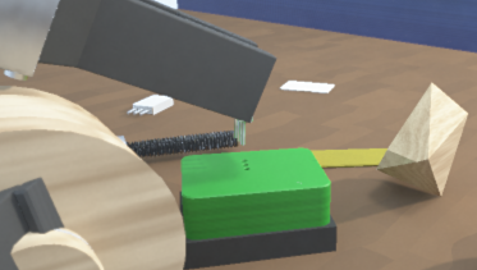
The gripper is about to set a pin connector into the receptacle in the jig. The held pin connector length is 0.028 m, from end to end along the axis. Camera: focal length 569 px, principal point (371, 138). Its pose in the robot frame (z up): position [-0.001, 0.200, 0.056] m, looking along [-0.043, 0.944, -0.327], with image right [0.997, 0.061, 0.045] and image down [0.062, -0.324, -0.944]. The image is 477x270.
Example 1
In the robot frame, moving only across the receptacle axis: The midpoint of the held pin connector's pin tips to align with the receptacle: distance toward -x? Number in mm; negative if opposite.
-2.5
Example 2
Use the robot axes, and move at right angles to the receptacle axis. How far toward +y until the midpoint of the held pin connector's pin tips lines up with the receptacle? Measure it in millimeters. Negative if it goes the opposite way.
-2.3
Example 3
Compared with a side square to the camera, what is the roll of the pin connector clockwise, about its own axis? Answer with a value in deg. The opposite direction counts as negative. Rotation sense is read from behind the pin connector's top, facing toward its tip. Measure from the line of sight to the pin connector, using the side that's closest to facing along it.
-19
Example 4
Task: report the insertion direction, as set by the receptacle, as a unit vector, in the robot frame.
[0.00, 0.00, -1.00]
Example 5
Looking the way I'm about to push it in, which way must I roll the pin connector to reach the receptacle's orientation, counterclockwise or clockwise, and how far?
Clockwise, 12°.
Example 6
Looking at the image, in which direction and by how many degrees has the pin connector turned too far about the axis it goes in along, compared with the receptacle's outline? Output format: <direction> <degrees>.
counterclockwise 12
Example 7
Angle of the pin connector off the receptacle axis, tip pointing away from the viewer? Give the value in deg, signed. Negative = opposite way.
-1
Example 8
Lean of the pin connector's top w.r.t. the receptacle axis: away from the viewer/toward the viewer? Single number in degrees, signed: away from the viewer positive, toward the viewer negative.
1
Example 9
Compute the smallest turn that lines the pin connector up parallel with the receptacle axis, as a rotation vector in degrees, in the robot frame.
[2, -4, 0]
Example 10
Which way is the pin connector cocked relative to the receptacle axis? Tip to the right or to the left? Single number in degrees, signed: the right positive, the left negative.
-4
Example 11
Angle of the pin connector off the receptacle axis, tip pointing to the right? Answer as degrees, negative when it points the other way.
-4
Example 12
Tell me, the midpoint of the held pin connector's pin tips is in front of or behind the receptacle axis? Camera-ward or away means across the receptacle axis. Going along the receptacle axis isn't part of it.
behind
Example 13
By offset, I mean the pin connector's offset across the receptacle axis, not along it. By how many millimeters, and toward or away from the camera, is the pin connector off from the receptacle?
2.9 mm away from the camera.
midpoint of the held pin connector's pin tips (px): (239, 140)
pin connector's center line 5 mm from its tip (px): (239, 125)
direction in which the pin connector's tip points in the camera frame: [-0.11, 0.95, 0.30]
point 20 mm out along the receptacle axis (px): (243, 104)
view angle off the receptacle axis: 68°
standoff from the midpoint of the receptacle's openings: 7.1 mm
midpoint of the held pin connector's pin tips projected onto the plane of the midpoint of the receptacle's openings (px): (239, 161)
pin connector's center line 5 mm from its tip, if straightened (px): (238, 125)
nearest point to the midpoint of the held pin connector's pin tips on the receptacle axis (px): (244, 143)
